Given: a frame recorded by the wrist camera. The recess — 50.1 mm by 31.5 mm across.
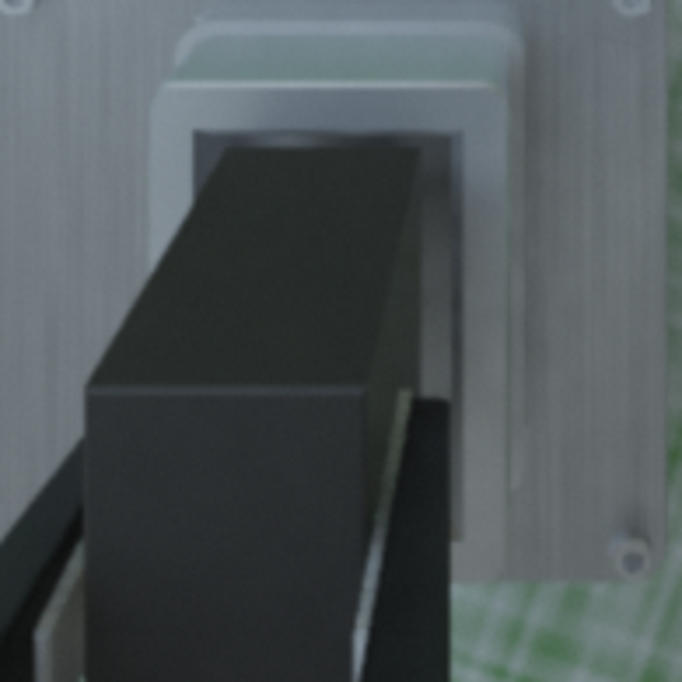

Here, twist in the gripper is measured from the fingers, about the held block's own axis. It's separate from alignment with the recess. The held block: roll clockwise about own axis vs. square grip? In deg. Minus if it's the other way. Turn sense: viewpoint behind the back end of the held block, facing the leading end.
0
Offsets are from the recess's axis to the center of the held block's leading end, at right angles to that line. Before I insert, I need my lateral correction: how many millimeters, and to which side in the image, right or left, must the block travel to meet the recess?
1.3 mm, right
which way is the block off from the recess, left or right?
left
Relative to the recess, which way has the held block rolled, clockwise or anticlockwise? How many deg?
0 degrees
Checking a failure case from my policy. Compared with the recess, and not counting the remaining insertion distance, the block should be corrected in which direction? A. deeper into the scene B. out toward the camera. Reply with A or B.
A
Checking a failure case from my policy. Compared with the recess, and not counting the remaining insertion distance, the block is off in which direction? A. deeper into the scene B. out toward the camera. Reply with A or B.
B
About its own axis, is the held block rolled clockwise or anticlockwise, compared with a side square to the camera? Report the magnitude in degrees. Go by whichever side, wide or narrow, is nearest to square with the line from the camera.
17 degrees anticlockwise
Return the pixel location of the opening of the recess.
(328, 335)
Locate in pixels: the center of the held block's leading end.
(324, 313)
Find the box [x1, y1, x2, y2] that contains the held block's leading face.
[227, 144, 421, 482]
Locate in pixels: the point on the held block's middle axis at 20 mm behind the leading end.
(276, 467)
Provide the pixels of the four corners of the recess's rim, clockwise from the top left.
(206, 141), (450, 141), (450, 529), (205, 529)
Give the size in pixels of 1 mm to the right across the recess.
7.7
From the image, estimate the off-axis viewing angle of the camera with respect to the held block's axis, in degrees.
40
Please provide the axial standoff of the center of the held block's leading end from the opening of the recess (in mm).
1.2
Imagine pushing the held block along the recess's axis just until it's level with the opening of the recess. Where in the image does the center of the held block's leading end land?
(326, 306)
